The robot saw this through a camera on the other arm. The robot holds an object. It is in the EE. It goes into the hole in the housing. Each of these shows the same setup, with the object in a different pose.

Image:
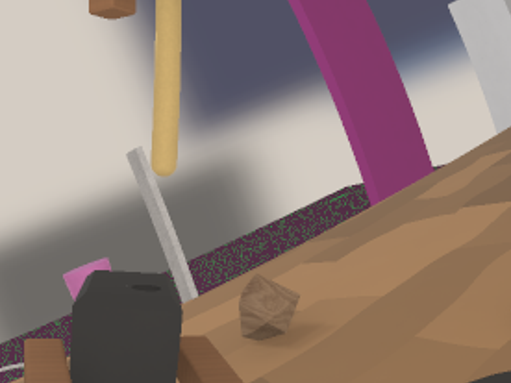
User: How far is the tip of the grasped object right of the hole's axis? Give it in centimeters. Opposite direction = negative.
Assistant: +0.23
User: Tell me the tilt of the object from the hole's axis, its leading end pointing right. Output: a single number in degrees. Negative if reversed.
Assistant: -1.1
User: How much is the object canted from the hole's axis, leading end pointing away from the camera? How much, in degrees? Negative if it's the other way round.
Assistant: -0.9

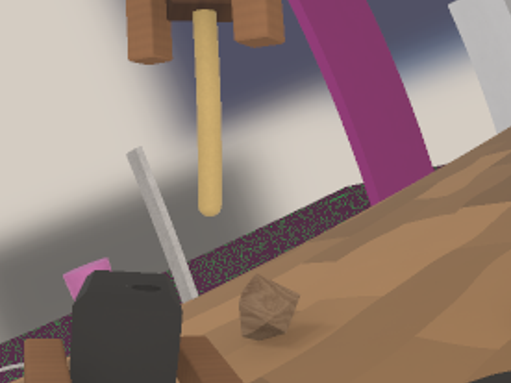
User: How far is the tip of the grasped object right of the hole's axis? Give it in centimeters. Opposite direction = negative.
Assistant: +1.29
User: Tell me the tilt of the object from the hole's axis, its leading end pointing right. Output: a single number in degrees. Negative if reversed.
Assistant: +2.5
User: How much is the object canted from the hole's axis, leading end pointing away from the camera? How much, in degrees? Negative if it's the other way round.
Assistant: -0.1

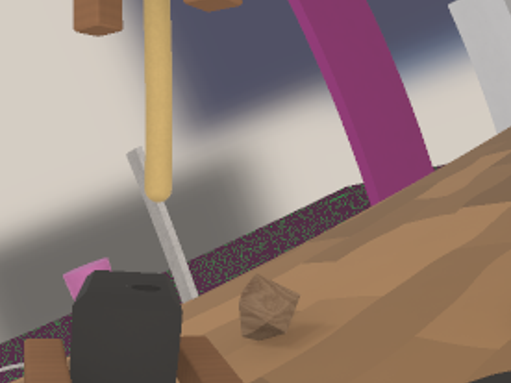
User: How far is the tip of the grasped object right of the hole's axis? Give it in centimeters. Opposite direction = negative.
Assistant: +0.13
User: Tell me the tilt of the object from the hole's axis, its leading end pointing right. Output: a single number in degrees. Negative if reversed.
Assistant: +1.2
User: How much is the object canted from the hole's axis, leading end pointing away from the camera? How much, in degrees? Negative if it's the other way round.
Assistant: 0.0

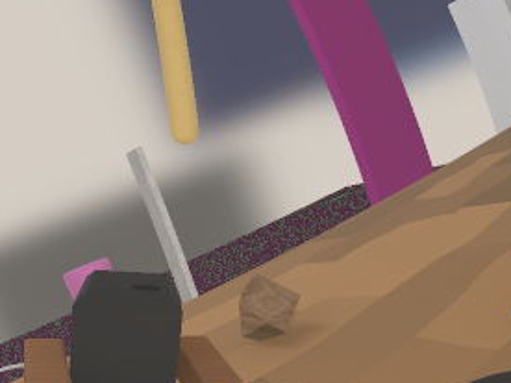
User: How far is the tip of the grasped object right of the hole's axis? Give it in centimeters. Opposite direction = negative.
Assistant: +0.66
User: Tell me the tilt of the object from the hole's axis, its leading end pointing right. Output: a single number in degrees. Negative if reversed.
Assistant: +8.3
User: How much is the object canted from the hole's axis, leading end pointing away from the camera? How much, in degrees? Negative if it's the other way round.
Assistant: +2.3

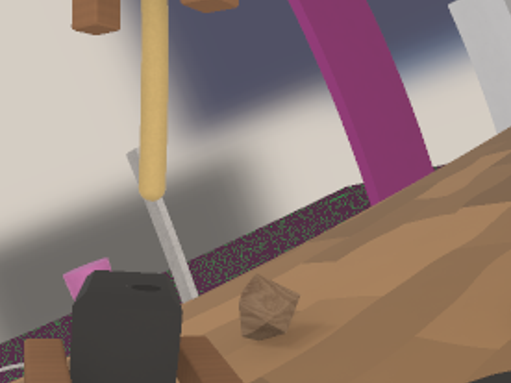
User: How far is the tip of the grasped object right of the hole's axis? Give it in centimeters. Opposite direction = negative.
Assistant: 0.00
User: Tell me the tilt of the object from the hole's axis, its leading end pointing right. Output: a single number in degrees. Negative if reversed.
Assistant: 0.0
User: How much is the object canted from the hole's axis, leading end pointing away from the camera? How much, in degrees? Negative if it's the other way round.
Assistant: 0.0

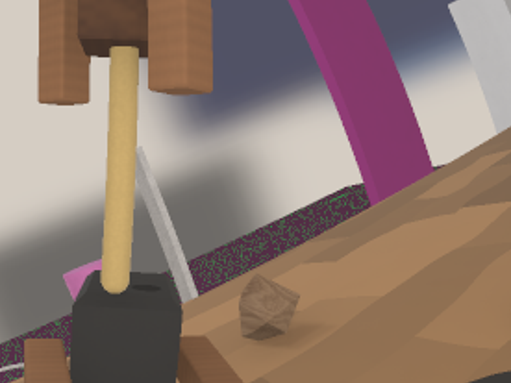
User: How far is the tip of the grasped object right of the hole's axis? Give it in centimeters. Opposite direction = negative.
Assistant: -0.65
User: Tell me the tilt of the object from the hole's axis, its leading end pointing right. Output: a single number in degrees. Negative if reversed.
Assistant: -0.5
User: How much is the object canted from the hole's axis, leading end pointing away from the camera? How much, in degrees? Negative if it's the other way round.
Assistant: -0.6

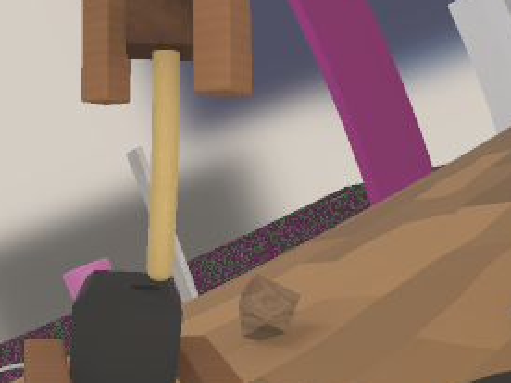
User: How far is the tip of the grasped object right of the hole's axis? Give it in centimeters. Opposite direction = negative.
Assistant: +0.25
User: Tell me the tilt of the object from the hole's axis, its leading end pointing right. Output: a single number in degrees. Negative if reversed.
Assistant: +0.3
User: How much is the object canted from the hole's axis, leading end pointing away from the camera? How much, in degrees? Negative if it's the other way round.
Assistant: -0.2

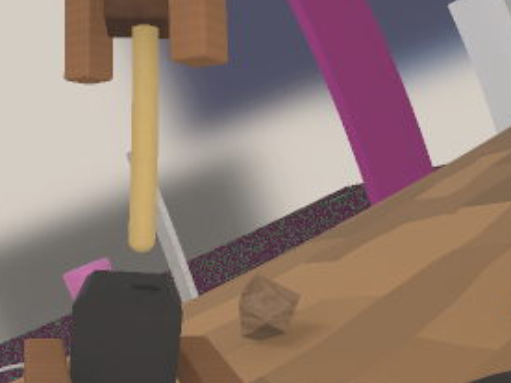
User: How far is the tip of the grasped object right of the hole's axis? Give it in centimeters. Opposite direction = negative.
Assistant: -0.16
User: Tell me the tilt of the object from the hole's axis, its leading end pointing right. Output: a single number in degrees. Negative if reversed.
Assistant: +0.5
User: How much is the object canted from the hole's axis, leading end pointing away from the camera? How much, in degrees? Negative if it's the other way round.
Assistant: -1.6
